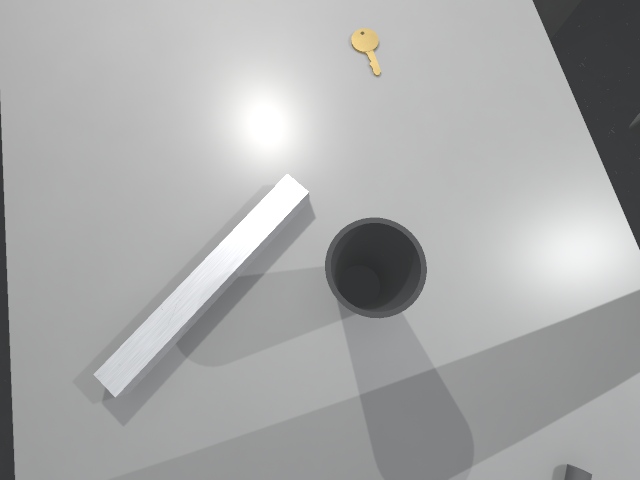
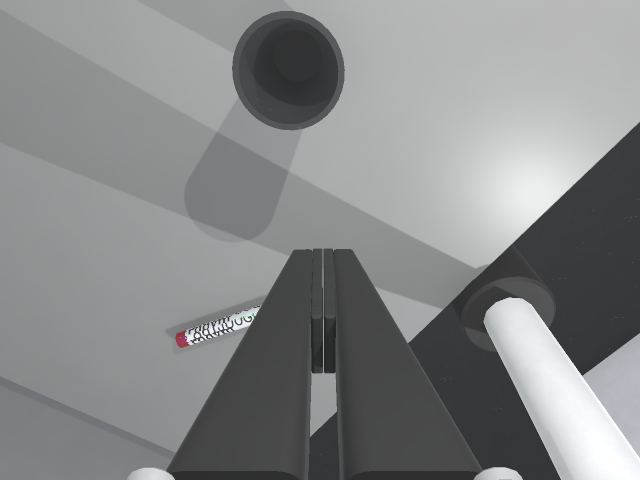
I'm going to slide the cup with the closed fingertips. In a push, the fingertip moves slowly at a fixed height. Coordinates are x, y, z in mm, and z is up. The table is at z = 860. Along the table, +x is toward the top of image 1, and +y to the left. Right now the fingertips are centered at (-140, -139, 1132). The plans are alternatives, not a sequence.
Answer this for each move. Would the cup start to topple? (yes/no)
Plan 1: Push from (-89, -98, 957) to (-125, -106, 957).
yes
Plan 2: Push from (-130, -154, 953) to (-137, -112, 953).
yes
